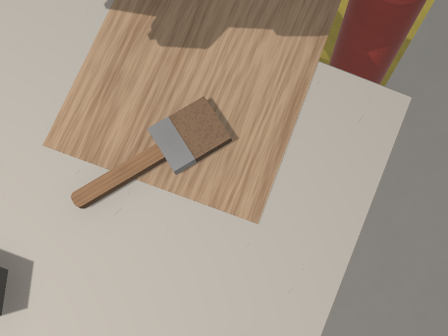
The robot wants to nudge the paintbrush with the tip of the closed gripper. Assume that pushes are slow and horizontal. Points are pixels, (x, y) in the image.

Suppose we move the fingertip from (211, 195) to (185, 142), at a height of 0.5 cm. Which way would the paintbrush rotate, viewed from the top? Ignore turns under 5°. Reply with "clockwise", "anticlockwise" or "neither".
anticlockwise
